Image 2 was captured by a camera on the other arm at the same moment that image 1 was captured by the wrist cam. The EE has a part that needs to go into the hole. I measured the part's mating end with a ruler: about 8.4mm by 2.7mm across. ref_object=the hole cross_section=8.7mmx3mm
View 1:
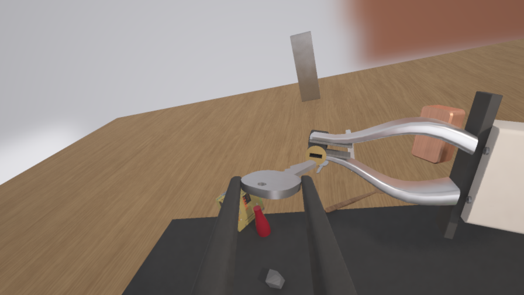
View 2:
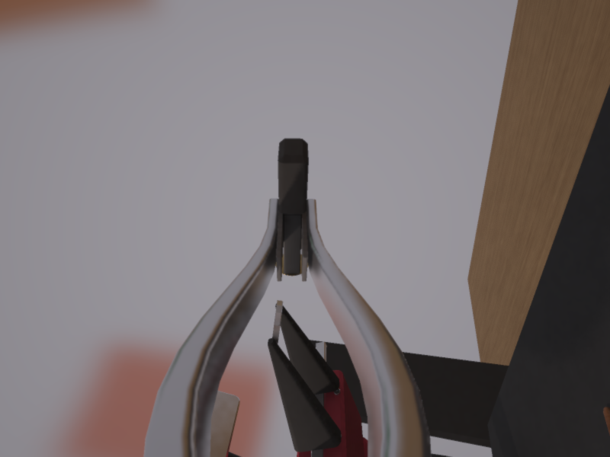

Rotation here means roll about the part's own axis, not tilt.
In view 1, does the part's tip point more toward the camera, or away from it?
Away

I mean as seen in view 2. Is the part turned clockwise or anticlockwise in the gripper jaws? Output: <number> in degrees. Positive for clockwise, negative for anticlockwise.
-3
